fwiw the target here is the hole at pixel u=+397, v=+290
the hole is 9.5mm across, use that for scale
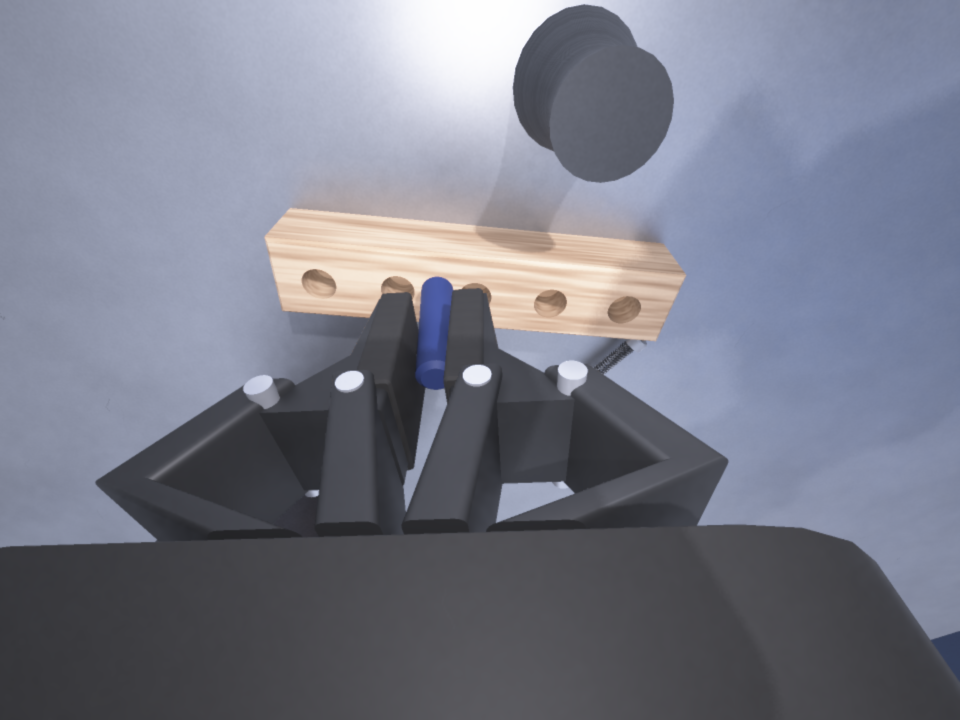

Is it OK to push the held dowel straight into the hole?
Not yet. Tilt the held dowel's rear end 4 degrees left, pivoting on its leading end. Move the held dowel 10.3 mm left and 6.9 mm farther from the camera. Then slide it straight in.
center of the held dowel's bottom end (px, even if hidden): [437, 288]
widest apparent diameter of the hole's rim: 34 px
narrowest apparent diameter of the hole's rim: 28 px
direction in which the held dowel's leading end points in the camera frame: [-0.06, -0.66, 0.75]
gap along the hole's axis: 4.8 mm
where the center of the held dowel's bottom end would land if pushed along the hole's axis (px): [438, 279]
